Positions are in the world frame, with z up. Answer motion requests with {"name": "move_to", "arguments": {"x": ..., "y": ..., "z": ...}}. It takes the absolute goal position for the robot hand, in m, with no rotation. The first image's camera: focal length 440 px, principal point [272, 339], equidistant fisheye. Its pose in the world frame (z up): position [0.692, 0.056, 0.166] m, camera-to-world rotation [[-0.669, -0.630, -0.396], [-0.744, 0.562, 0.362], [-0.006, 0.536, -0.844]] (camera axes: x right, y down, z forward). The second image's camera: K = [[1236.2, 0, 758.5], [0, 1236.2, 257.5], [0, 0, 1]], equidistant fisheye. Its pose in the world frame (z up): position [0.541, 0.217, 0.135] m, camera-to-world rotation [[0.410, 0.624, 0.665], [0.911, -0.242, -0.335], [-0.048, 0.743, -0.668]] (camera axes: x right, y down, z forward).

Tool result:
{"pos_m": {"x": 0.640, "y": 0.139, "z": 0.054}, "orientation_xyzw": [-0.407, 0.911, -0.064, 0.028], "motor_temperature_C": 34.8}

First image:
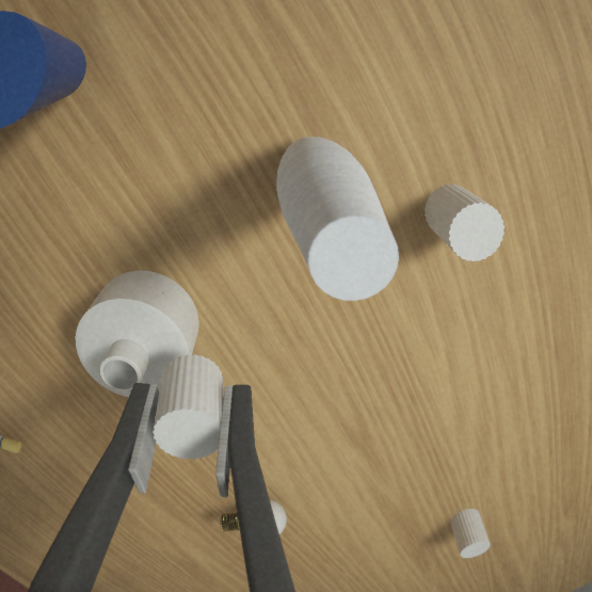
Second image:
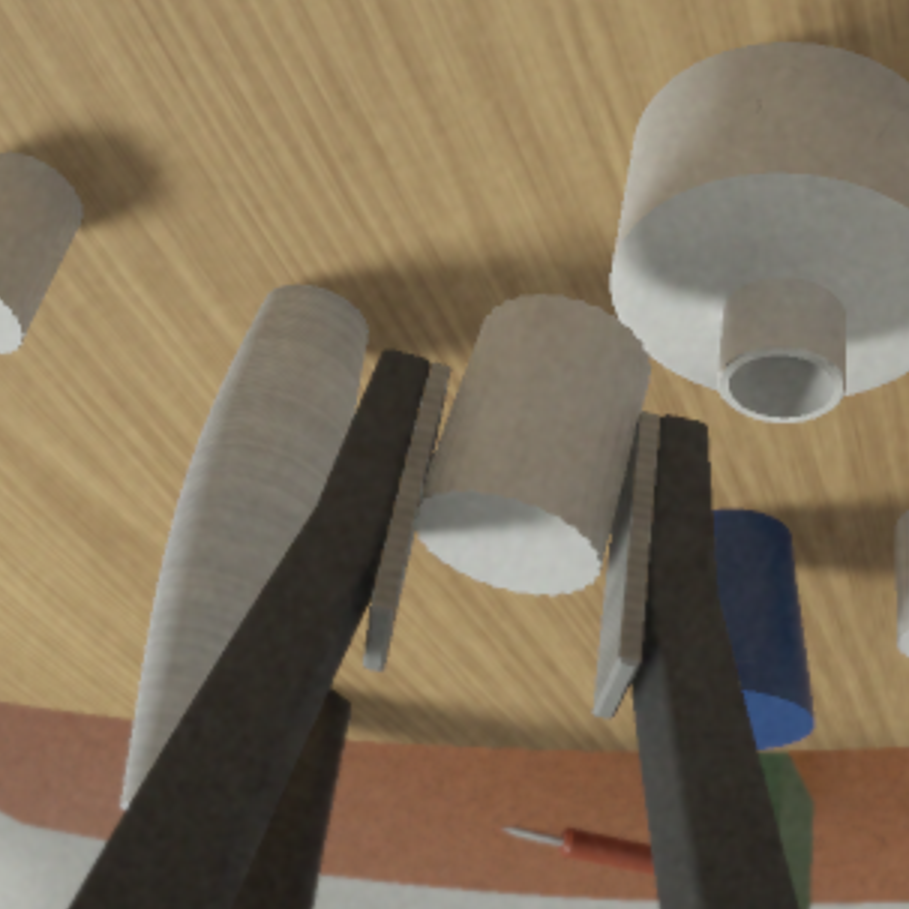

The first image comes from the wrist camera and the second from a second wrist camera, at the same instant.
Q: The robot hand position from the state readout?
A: {"x": 0.640, "y": 0.139, "z": 0.054}
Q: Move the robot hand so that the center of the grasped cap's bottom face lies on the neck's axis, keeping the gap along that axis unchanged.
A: {"name": "move_to", "arguments": {"x": 0.659, "y": 0.160, "z": 0.054}}
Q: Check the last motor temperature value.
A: 34.8 C
